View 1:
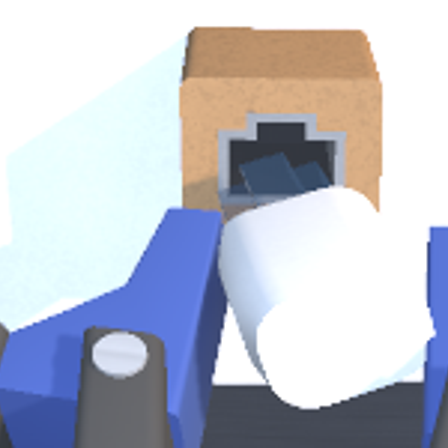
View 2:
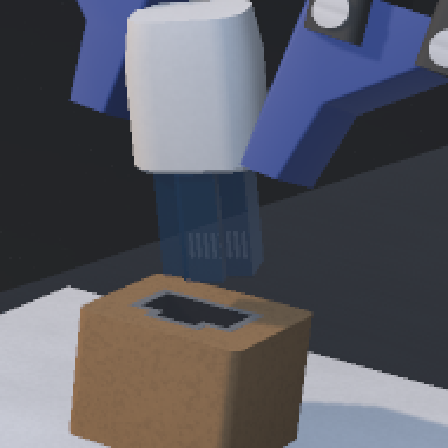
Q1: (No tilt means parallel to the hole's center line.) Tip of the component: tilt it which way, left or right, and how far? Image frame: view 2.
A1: 11° to the left

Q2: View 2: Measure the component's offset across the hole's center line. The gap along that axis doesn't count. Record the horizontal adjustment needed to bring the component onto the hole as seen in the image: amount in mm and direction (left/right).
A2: 1.6 mm left

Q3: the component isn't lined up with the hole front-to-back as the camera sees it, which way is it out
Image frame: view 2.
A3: back, away from the camera

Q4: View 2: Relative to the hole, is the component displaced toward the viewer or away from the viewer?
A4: Away from the viewer

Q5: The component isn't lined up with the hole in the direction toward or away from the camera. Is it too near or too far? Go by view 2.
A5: Too far

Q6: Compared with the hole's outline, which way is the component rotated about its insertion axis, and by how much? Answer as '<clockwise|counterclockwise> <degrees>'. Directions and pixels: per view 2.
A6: counterclockwise 15

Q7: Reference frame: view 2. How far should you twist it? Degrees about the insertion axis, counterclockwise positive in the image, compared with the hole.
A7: -15
